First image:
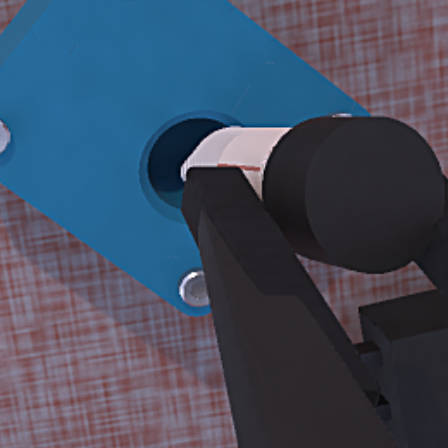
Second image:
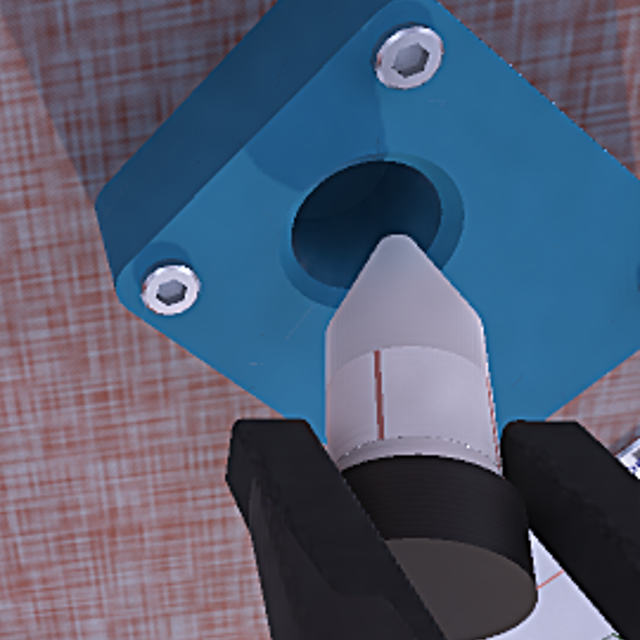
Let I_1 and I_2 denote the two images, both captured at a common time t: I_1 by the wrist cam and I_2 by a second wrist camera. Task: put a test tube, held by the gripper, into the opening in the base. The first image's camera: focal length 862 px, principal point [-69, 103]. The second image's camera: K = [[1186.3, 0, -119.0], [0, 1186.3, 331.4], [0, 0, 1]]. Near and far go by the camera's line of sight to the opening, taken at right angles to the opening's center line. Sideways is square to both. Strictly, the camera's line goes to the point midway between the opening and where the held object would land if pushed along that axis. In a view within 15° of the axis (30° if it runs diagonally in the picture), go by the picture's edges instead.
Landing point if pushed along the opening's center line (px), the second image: [389, 236]
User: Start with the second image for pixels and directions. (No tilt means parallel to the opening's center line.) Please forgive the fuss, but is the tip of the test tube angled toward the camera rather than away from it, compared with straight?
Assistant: Yes
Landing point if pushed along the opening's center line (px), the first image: [187, 167]
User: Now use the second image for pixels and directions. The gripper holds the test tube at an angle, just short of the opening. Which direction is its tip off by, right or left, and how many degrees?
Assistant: Right, 19 degrees
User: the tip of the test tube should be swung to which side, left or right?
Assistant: left
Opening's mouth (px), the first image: [199, 168]
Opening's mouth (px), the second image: [370, 234]
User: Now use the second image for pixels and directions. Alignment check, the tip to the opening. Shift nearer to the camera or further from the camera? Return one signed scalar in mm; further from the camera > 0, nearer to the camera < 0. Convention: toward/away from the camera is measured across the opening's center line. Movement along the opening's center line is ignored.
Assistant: -1
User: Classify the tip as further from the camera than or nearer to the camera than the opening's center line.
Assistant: Further
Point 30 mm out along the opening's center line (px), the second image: [474, 394]
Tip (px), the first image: [191, 172]
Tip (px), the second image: [396, 246]
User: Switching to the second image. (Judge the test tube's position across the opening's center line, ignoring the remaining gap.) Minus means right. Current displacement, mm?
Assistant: -2 mm
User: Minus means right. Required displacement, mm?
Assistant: 2 mm
